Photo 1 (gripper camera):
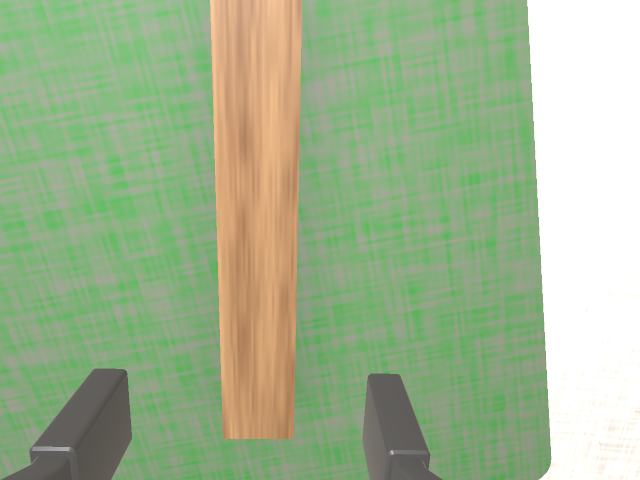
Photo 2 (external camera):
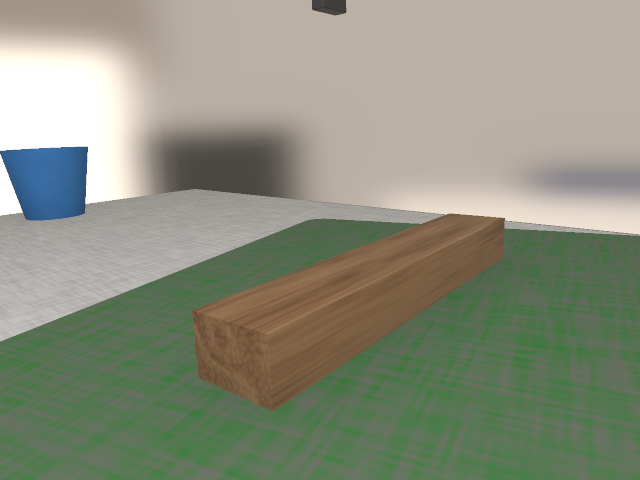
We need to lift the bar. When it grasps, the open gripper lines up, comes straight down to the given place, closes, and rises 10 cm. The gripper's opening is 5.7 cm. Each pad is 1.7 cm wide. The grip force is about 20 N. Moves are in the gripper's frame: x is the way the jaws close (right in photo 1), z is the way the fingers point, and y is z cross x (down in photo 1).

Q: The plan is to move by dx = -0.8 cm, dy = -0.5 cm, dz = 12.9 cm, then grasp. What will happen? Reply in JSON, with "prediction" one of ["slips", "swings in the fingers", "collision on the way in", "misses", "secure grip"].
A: {"prediction": "secure grip"}

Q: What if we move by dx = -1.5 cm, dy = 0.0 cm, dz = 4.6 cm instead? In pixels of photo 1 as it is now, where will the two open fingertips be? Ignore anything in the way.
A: [131, 320] and [301, 324]

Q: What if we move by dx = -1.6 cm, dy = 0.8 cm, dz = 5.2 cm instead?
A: [135, 332] and [297, 336]
